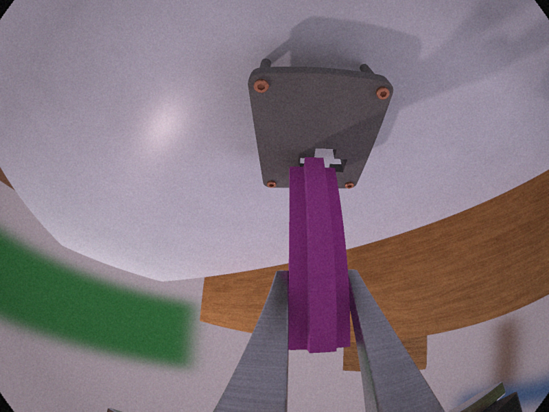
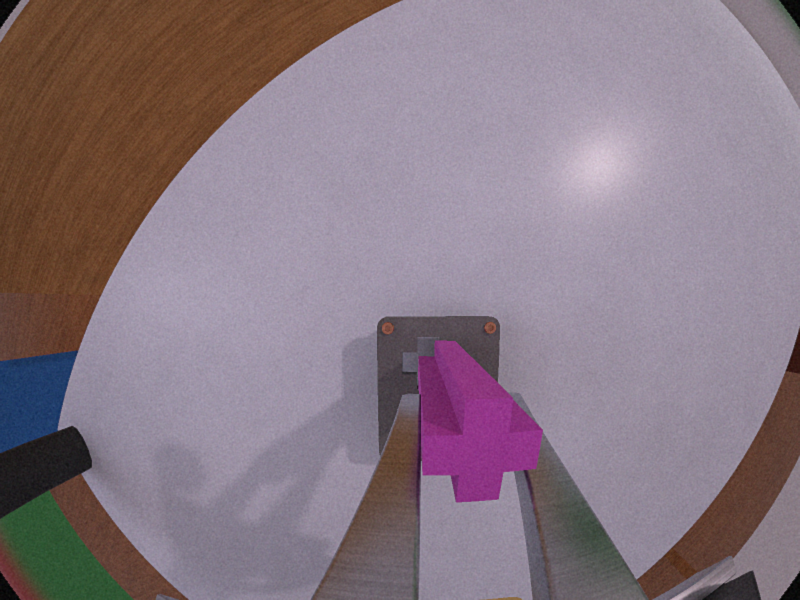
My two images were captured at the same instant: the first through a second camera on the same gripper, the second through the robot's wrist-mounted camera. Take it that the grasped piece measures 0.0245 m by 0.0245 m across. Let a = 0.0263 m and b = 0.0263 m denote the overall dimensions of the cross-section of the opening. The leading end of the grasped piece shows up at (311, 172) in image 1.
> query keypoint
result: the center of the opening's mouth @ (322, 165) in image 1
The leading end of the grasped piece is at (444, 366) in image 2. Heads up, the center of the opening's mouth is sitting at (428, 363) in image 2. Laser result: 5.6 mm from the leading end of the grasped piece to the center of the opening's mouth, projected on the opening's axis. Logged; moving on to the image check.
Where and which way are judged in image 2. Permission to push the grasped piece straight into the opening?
No. Move the grasped piece 7.0 mm left. Then push it straight in.
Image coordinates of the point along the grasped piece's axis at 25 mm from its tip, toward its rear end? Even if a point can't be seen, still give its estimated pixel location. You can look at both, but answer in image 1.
(314, 213)
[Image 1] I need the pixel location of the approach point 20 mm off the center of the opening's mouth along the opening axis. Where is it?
(326, 194)
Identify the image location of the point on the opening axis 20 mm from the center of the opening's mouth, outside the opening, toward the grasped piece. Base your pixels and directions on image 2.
(431, 373)
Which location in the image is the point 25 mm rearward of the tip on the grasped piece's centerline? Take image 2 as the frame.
(450, 379)
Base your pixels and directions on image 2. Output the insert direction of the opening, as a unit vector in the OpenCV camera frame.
[0.05, 0.00, 1.00]
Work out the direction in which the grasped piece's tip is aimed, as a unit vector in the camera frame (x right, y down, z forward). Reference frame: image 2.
[0.05, 0.00, 1.00]
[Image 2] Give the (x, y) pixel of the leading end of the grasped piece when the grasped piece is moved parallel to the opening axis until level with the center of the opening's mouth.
(442, 363)
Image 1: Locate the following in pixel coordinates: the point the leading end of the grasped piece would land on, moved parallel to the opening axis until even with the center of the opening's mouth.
(310, 164)
